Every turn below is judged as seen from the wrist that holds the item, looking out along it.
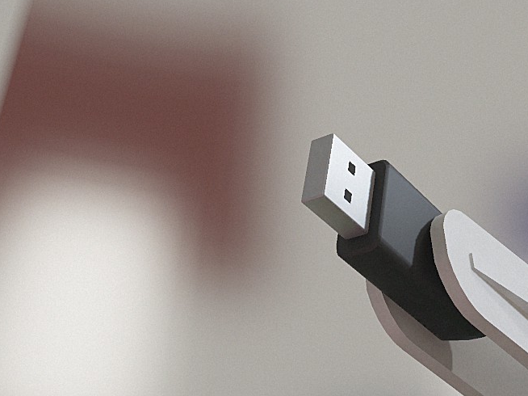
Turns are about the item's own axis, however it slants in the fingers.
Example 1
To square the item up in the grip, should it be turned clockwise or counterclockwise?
Clockwise
